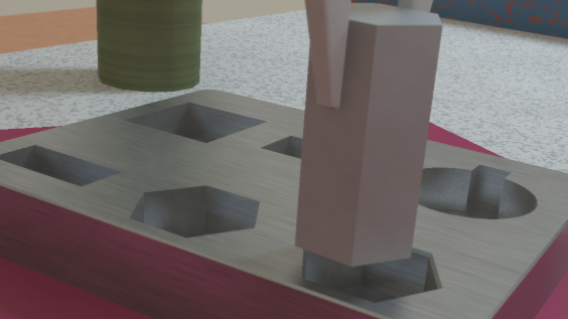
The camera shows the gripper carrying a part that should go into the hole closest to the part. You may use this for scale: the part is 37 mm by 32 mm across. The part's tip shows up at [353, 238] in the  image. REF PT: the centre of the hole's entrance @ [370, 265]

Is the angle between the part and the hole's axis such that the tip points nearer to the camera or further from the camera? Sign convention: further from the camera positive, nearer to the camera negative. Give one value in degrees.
0
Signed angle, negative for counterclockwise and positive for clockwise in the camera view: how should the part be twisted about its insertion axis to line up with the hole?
-4°
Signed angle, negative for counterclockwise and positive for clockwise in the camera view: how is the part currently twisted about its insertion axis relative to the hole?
4°
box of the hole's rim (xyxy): [305, 236, 437, 299]
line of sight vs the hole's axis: 64°
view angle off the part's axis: 66°
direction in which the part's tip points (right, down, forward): [-0.09, 0.92, 0.39]
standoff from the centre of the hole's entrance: 8.1 mm
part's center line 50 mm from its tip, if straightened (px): [372, 64]
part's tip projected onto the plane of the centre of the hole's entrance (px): [350, 263]
